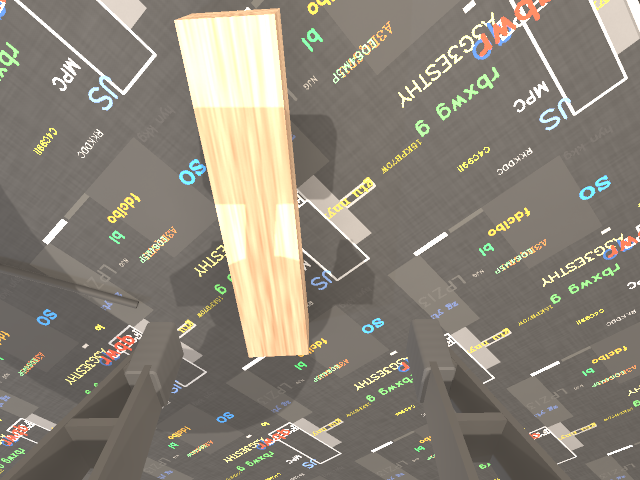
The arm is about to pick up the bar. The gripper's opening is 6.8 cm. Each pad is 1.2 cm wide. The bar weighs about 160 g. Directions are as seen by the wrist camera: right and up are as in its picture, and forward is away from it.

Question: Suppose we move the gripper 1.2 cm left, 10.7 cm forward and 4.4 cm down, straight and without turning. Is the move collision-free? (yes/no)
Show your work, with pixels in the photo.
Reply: Path of the gripper's tip: [294, 337] to [284, 371]
Height above the table: 13.6 cm to 7.1 cm
Nothing is in the way.
Answer: yes
